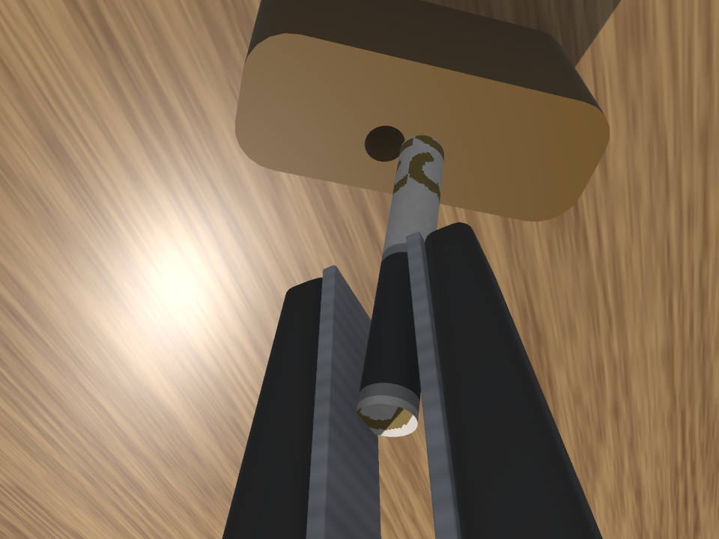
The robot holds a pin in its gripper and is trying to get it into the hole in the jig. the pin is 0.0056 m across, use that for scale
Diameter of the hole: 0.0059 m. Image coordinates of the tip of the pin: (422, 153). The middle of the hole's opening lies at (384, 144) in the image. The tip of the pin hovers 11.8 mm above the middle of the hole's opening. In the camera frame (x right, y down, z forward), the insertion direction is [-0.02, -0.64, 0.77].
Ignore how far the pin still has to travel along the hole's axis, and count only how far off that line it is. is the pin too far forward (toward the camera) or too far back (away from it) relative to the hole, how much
too far forward, 4.5 mm

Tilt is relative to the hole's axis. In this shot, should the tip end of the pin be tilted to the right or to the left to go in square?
It should be tilted to the left.

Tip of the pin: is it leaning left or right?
Right.

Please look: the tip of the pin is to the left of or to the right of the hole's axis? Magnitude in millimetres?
Right, 4.7 mm

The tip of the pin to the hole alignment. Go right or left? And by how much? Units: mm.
Left, 4.7 mm

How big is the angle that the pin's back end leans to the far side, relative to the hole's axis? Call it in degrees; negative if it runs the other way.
6

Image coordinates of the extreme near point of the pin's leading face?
(419, 135)

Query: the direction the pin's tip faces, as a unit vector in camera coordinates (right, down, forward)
[0.15, -0.73, 0.66]

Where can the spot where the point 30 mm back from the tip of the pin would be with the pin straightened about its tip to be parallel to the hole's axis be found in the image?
(451, 319)

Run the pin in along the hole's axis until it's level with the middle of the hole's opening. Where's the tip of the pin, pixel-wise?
(414, 110)
